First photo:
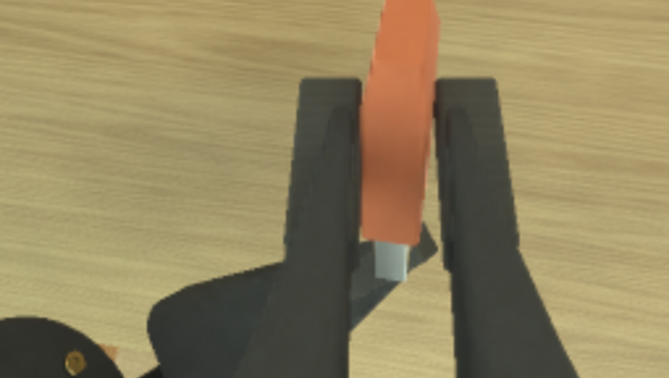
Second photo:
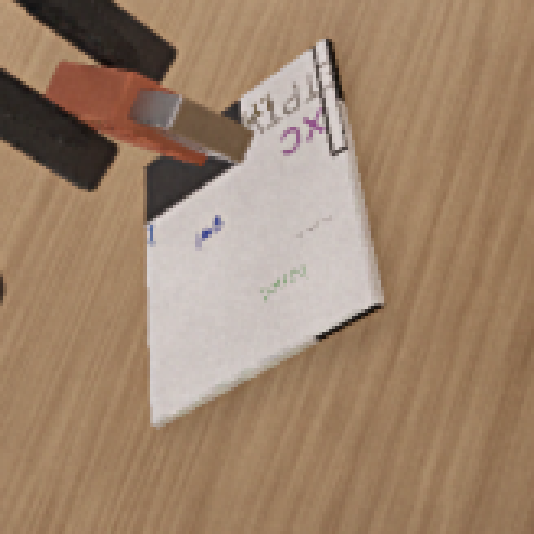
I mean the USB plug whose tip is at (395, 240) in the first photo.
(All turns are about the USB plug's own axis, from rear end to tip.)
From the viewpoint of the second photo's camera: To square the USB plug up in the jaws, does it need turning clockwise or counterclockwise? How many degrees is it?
clockwise, 9 degrees

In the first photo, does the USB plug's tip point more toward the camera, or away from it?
away

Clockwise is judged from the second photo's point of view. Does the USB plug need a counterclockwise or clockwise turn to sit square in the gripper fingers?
clockwise

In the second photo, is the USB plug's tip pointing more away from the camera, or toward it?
toward
